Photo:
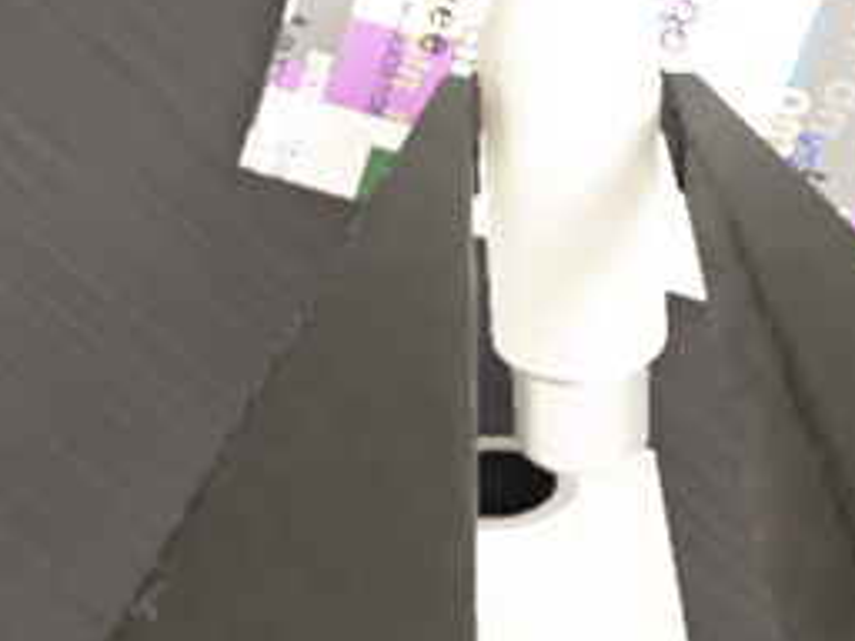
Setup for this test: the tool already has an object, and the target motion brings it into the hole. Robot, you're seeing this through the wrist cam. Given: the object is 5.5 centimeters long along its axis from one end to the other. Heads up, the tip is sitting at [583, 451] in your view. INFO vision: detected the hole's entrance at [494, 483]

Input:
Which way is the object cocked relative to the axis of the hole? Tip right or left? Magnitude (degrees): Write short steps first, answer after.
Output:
Tip at [583, 451]
50 mm back along its center line: [565, 5]
If it were straight, that would be at [578, 3]
The difference has a component of 13.1 px left
At about 10.35 px/mm, that's 13.1 / 10.35 = 1.3 mm
Its tail end leans asin(1.3 / 50) = 1° that way, so its tip points right
Final answer: right, 1°

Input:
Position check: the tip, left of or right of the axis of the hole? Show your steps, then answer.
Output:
Tip at [583, 451], hole at [494, 483]
Gap along the axis ≈ 7.3 mm
Pushed straight in, it lands at [584, 510]
Its miss has a component of 89.3 px right
Scale that way ≈ 9.19 px/mm
Offset = 89.3 / 9.19 = 9.7 mm
Final answer: right

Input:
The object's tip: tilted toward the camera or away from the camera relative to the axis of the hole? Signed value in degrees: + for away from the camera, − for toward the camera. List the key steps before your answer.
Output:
If it were straight, the object would be seen about 58° from end-on
It's seen about 58° from end-on
Its tail end leans 58 - 58 = 0°
Final answer: 0

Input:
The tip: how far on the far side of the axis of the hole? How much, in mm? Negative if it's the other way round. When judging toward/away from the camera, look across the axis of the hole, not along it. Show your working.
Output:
Tip at [583, 451], hole at [494, 483]
Gap along the axis ≈ 7.3 mm
Pushed straight in, it lands at [584, 510]
Its miss has a component of 28.7 px toward the camera
Scale that way ≈ 5.17 px/mm
Offset = 28.7 / 5.17 = 5.6 mm
Final answer: -5.6
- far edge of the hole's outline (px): [494, 448]
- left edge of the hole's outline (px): [430, 483]
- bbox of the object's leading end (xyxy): [537, 427, 629, 477]
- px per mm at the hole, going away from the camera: 5.0
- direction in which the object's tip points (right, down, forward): [0.05, 0.94, 0.35]
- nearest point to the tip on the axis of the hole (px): [492, 425]
